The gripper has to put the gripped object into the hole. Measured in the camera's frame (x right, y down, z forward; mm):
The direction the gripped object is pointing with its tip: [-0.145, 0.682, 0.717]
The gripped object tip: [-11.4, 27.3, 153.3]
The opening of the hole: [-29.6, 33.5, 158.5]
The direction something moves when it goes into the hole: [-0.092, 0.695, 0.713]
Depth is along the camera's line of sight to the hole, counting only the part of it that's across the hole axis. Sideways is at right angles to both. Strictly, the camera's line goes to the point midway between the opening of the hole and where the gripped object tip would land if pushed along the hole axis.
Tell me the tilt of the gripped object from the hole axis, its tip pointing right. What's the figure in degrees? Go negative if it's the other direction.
-3
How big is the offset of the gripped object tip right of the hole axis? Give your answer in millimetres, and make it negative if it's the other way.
17
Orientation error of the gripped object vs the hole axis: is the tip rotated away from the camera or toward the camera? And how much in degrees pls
Away, 1°
